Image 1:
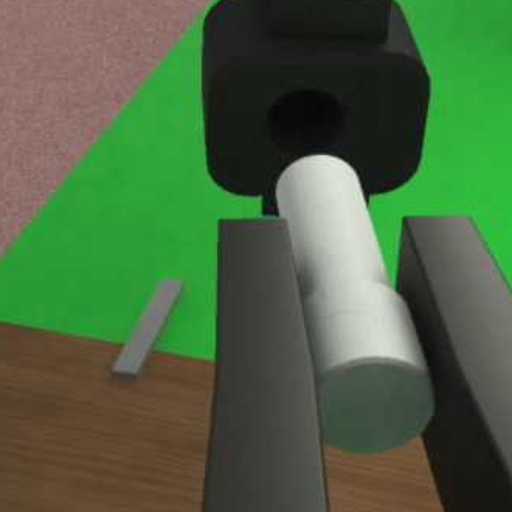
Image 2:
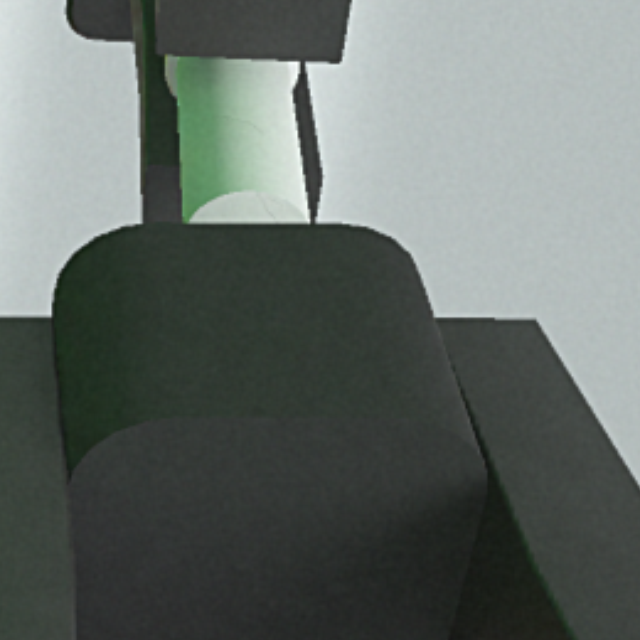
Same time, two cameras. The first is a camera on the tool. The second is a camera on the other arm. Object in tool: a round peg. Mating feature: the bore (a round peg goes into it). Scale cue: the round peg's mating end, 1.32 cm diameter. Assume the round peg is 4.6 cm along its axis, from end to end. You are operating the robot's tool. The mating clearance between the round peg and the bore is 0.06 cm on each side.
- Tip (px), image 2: (247, 240)
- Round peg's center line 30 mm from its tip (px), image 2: (232, 75)
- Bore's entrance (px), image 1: (306, 127)
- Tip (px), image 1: (317, 190)
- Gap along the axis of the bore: 23.7 mm
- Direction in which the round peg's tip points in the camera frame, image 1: [0.00, -0.44, 0.90]
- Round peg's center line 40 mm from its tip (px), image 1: (362, 374)
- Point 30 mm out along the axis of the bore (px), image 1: (329, 240)
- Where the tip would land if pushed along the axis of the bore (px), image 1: (300, 104)
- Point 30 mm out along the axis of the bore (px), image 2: (194, 191)
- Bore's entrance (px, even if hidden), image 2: (232, 395)

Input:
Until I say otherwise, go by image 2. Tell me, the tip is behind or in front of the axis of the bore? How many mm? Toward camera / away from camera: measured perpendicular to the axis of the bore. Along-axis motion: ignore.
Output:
Behind, 2.5 mm

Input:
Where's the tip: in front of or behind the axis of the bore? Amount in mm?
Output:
Behind, 2.5 mm
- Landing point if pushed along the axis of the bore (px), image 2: (283, 406)

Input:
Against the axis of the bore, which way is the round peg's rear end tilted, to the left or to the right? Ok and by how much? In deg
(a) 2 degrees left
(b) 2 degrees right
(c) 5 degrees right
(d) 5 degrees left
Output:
c

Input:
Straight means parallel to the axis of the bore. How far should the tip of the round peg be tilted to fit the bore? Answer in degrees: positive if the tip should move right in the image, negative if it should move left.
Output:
+5°
